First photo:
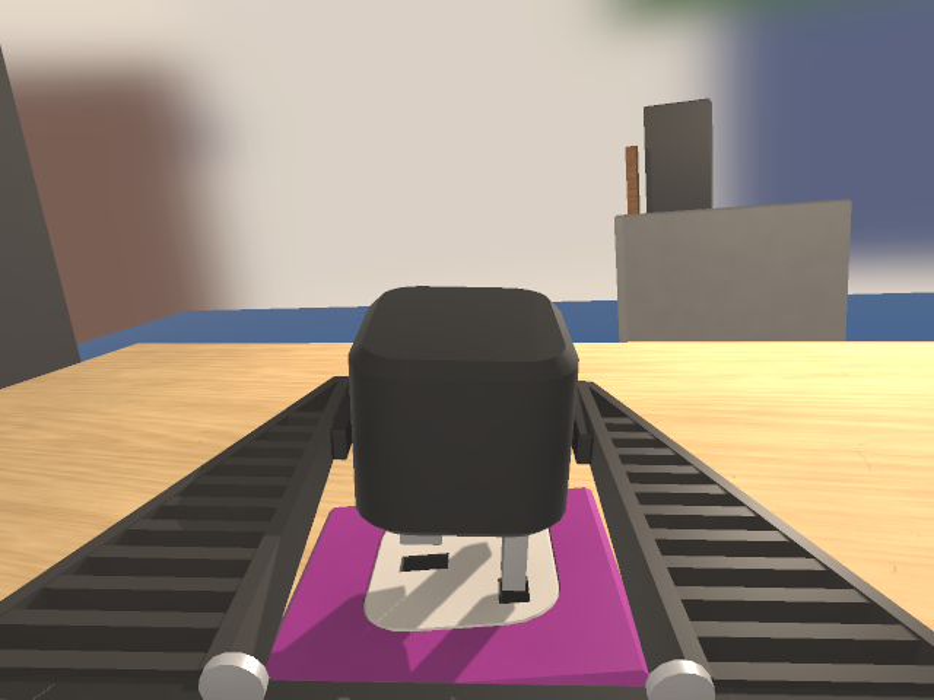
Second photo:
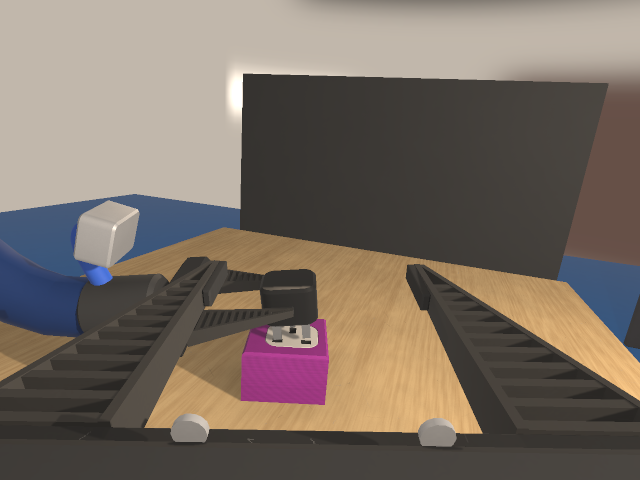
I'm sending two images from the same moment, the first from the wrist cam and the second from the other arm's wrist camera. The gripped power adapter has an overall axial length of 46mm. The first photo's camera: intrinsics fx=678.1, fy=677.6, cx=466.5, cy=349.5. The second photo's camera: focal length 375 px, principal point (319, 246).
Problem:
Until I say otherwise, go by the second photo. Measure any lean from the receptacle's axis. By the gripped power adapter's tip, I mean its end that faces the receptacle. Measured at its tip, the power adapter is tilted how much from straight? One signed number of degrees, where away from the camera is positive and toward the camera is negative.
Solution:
+6.9°

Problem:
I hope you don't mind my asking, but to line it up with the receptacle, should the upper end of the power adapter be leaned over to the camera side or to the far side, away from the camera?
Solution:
Far side

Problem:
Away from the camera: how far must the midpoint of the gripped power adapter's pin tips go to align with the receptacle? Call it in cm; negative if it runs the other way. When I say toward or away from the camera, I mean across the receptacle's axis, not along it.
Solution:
0.00

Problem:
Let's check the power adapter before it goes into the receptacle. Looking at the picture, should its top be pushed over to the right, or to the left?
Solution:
Right

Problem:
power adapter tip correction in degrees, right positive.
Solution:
-7.1
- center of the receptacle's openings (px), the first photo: (462, 559)
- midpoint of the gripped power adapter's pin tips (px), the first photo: (460, 540)
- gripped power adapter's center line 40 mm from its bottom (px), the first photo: (463, 349)
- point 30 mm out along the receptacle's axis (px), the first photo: (446, 415)
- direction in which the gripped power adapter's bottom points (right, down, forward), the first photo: [-0.02, 0.93, 0.37]
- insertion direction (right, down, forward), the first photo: [0.10, 0.96, 0.25]
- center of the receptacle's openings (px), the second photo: (292, 335)
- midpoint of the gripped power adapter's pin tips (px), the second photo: (292, 330)
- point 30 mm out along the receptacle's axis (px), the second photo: (294, 300)
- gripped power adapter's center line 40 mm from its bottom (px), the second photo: (288, 285)
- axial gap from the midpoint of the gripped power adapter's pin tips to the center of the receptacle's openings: 0.41 cm
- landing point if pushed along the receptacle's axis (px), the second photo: (292, 335)
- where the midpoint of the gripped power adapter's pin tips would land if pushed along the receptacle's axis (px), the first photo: (462, 559)
